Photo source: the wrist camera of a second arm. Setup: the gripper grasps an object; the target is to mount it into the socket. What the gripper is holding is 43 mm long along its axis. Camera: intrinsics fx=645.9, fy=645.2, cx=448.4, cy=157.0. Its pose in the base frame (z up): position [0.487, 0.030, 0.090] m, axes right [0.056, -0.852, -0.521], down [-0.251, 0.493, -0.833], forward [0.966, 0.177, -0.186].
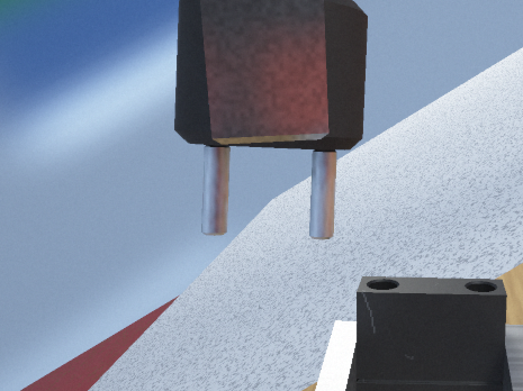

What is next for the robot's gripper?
Swing the object's tail end 7° nearer to the camera, pivoting on its tip. Shift the object 0.0304 m to the right and 0.0029 m further from the camera. Then guide it straight in.
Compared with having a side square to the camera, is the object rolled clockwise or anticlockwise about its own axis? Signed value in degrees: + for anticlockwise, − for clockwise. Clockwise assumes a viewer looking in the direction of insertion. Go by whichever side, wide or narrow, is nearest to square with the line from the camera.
-12
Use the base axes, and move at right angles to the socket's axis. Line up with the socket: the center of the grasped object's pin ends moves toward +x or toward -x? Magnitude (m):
+x, 0.0087 m
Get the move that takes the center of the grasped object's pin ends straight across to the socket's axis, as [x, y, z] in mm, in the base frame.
[8.7, -24.0, -16.6]
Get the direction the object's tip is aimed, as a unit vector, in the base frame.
[-0.23, 0.54, -0.81]
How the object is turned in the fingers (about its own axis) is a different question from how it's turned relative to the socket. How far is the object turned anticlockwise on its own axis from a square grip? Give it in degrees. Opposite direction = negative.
-14
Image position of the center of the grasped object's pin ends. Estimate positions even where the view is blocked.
(268, 236)
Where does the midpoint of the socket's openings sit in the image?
(432, 285)
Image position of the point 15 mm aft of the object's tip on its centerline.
(271, 153)
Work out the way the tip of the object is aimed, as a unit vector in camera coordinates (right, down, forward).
[-0.05, 1.00, 0.02]
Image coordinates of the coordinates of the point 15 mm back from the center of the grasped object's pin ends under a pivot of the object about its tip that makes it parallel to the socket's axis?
(267, 153)
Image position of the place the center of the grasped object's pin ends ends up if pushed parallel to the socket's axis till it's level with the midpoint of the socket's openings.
(268, 294)
